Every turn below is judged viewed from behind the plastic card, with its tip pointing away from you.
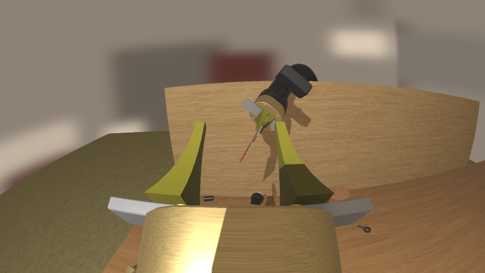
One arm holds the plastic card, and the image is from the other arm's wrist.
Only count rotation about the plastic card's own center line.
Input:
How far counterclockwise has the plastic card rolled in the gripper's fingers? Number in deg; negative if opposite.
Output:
-8
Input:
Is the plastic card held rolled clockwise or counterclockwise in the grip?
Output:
clockwise
